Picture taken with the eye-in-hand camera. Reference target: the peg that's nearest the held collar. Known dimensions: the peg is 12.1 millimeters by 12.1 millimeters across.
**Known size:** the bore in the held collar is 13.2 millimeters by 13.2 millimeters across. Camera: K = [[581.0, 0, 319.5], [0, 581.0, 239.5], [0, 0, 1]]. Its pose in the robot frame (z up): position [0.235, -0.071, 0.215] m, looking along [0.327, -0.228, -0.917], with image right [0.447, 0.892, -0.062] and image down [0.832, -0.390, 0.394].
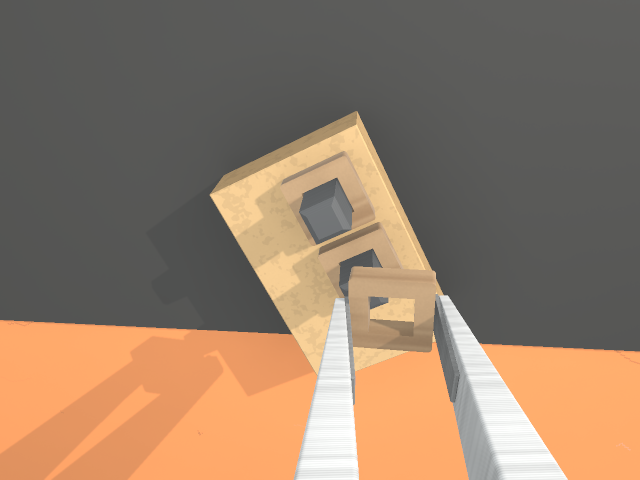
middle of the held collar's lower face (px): (392, 302)
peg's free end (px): (363, 297)
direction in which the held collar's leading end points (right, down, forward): [0.16, -0.48, 0.86]
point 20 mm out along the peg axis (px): (364, 330)
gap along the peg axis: 10.9 mm
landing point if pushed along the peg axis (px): (390, 285)
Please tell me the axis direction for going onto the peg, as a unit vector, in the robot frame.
[0.00, 0.00, -1.00]
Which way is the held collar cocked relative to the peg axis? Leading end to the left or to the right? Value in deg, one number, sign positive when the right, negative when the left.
6
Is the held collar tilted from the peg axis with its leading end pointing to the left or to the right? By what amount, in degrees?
right, 6°
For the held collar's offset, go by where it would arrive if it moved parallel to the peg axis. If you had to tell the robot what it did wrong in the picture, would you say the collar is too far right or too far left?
I'd say it's too far right.
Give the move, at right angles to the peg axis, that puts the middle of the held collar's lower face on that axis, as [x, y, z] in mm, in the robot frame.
[0.3, -9.4, 0.0]
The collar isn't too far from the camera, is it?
No, it isn't.
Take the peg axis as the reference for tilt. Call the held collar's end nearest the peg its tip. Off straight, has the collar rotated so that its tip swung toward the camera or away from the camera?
Toward the camera
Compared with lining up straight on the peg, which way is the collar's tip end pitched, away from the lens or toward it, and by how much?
Toward the lens, 5°
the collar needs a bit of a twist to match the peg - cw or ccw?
ccw
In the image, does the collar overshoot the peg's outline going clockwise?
Yes.
